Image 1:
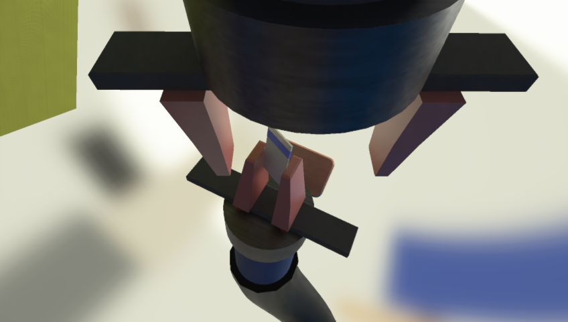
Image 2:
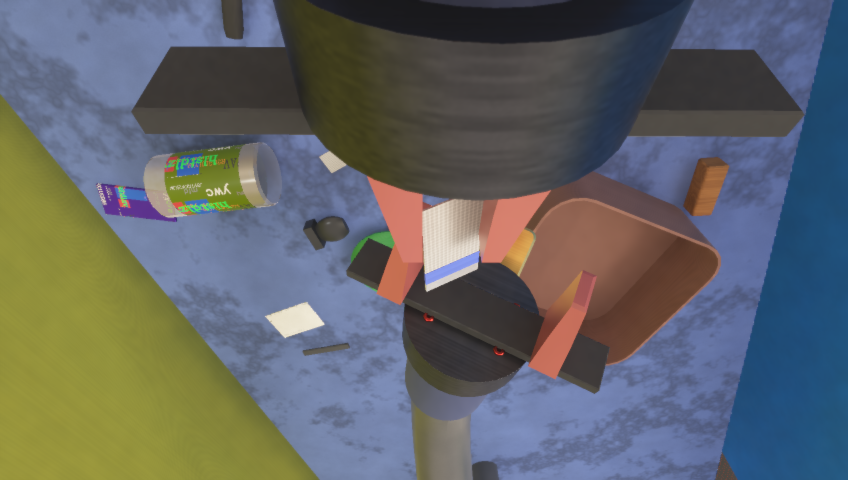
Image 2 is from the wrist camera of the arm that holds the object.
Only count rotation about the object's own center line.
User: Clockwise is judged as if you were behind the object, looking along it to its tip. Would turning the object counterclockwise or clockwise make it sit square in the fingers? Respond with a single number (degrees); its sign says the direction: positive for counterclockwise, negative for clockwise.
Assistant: -26
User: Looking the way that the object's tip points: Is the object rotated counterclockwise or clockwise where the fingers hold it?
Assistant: Counterclockwise
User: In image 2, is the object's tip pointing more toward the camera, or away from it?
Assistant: Away
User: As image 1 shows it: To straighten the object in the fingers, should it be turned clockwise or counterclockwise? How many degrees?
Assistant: Counterclockwise, 26°
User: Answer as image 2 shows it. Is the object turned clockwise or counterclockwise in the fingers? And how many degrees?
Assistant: Counterclockwise, 26°
